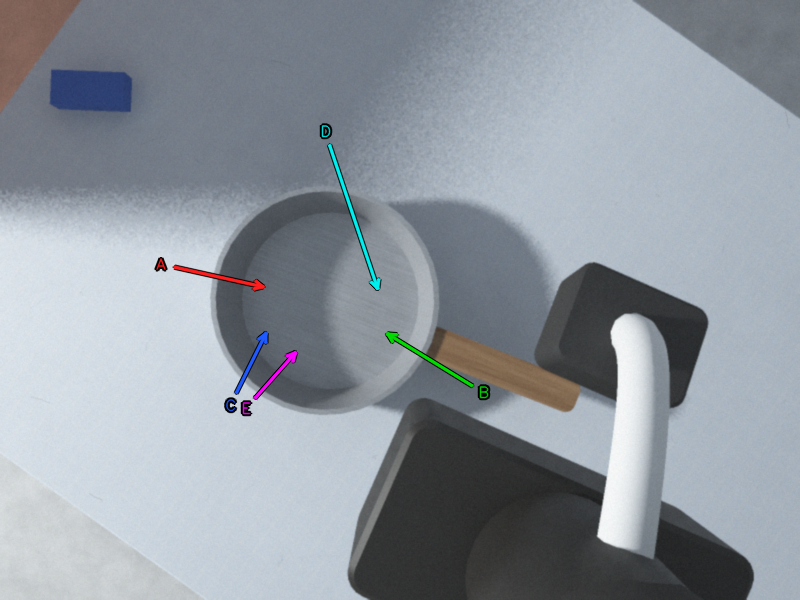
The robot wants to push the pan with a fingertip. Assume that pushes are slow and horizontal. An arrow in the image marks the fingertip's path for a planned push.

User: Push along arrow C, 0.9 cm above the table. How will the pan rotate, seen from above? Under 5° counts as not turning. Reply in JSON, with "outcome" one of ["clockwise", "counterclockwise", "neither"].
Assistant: {"outcome": "clockwise"}
